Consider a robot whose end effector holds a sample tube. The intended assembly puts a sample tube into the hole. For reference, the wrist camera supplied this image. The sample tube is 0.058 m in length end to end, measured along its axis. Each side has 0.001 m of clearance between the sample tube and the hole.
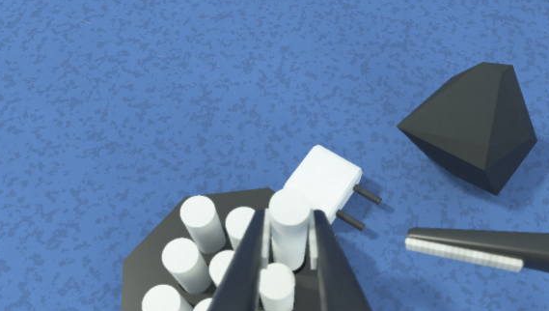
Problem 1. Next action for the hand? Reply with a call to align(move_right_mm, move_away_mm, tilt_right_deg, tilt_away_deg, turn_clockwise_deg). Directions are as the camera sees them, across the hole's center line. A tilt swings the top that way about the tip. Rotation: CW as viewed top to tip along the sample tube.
align(0.4, -0.3, 0, 0, 0)

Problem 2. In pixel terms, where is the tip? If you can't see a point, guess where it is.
[288, 256]

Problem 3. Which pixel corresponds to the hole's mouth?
[289, 258]

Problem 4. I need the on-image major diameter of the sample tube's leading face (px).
28

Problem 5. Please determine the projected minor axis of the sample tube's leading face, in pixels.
26

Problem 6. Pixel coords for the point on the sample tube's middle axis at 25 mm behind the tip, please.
[289, 238]

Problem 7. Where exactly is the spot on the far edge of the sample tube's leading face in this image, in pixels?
[288, 243]

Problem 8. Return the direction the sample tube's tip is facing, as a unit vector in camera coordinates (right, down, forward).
[-0.01, 0.42, 0.91]

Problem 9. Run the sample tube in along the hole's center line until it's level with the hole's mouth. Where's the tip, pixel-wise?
[288, 258]

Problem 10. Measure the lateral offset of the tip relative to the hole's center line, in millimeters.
0.5
